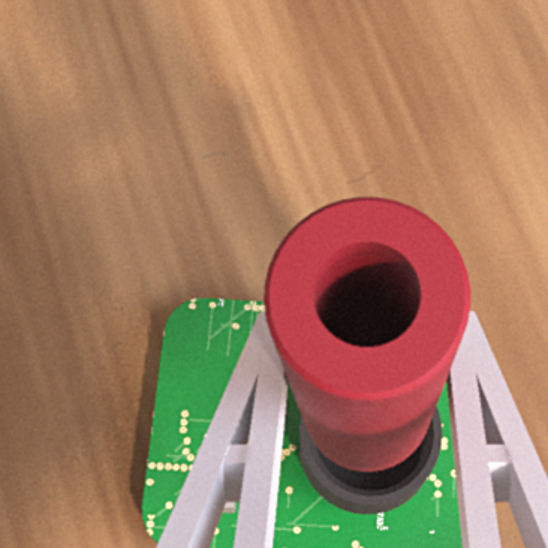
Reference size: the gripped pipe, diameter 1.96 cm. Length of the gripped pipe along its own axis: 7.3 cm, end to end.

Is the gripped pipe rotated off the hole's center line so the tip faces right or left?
Right
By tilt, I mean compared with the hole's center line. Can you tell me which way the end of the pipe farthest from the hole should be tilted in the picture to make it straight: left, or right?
Right
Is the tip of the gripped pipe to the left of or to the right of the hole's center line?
Left
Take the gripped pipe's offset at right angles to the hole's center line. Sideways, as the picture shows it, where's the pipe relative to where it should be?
Too far left
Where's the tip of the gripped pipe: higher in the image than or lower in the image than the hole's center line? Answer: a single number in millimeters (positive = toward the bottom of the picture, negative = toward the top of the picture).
1
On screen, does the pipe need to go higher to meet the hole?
Yes
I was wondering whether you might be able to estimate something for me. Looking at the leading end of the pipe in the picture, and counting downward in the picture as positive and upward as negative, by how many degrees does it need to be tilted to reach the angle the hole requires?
+4.5°
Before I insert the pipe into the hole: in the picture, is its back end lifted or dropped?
Dropped
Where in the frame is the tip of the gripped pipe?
(367, 405)
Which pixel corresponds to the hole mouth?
(371, 431)
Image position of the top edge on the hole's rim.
(371, 375)
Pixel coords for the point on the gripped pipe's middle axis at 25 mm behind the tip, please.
(367, 378)
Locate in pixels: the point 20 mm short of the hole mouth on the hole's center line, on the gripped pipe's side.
(379, 405)
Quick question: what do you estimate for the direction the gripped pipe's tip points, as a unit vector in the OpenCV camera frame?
[0.00, 0.34, 0.94]
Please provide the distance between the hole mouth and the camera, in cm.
21.0 cm
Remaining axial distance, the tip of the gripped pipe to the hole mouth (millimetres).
Unclear from nearly end-on: probably 24 to 46 mm. A look from the side would settle it.
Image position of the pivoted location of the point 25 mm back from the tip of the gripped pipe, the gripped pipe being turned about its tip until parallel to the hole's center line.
(378, 364)
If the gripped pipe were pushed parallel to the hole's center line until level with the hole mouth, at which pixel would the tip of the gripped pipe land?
(357, 439)
